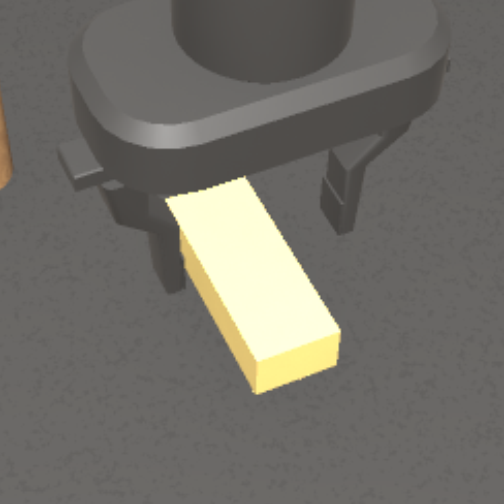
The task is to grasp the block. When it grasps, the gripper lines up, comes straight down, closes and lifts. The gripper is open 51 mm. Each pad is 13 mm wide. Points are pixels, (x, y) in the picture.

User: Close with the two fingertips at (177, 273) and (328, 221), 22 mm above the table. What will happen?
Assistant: The fingers miss it, and close on air.
